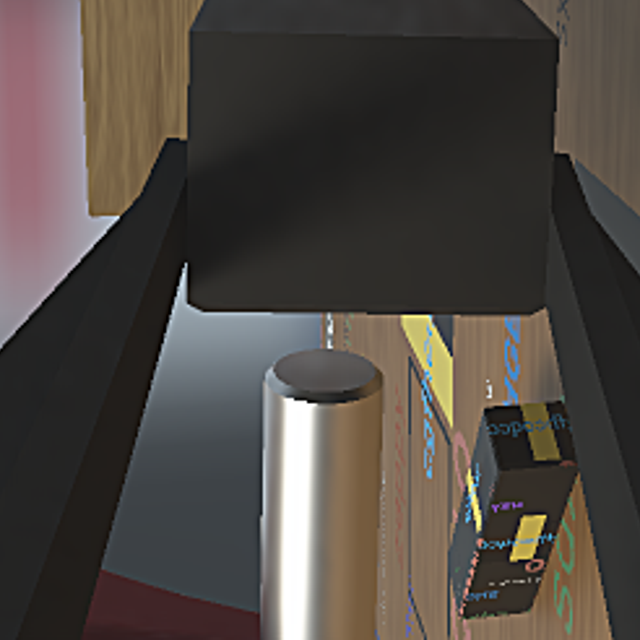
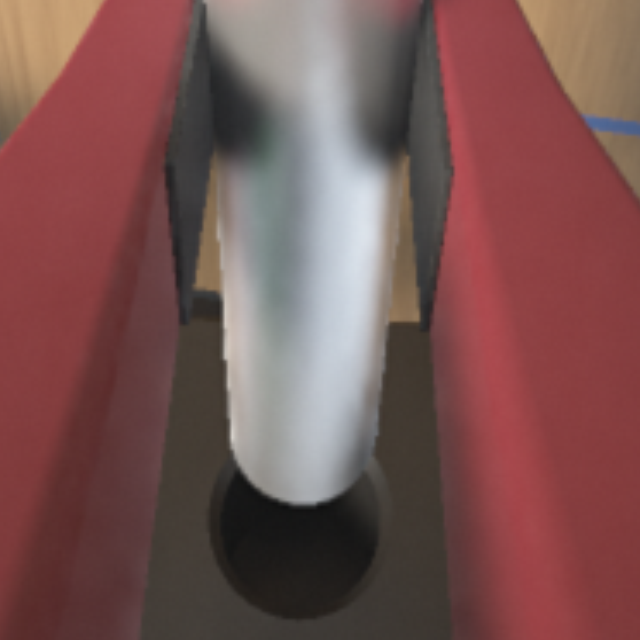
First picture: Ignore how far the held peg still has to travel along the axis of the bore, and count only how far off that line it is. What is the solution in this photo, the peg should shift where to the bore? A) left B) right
A
